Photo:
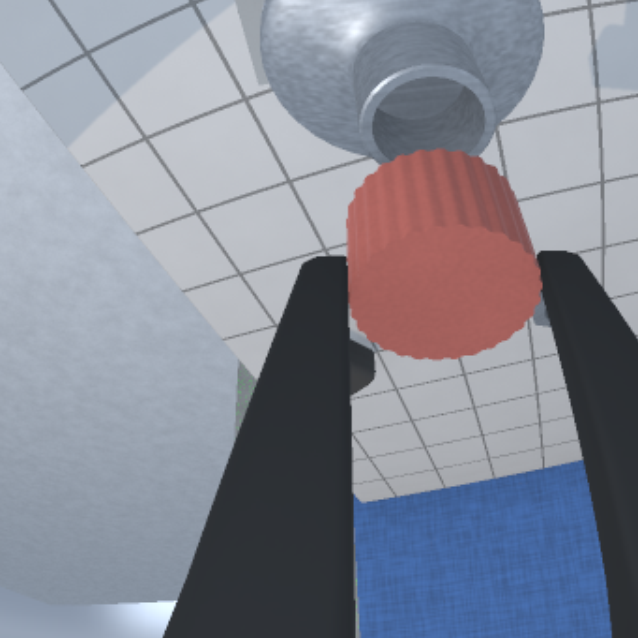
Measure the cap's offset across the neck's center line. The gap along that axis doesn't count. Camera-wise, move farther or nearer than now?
Nearer
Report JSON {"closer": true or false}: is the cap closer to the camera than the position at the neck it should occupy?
{"closer": false}
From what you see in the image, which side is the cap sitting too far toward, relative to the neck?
The left
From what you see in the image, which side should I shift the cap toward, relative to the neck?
The right
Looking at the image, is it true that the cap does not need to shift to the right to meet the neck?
No
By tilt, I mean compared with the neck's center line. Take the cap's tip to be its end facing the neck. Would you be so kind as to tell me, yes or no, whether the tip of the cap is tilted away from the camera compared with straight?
Yes
